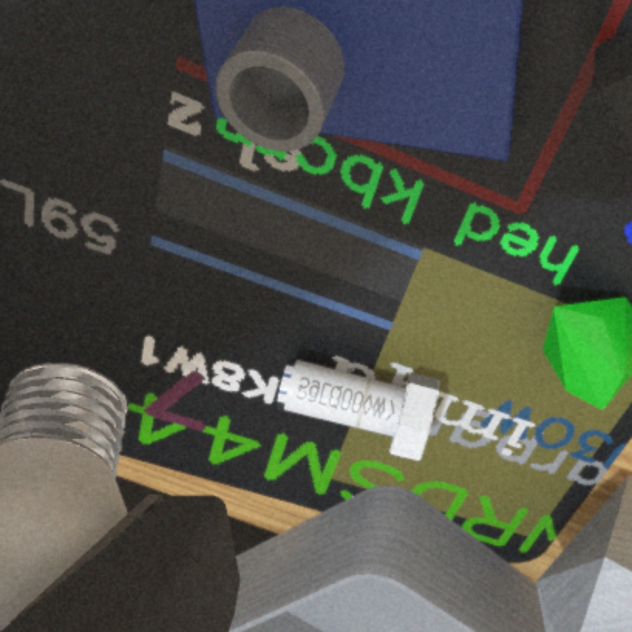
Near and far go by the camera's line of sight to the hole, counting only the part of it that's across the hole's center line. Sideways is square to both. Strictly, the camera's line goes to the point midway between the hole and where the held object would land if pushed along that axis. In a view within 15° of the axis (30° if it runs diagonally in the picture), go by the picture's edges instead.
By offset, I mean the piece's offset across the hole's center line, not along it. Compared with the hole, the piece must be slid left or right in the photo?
Right

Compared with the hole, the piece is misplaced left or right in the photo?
Left

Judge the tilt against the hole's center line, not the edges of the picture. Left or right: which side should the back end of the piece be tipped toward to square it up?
Left

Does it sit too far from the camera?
No.

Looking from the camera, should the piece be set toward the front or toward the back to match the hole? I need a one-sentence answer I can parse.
It should be set toward the back.

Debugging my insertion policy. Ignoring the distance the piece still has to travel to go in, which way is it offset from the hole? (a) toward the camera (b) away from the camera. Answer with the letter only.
a
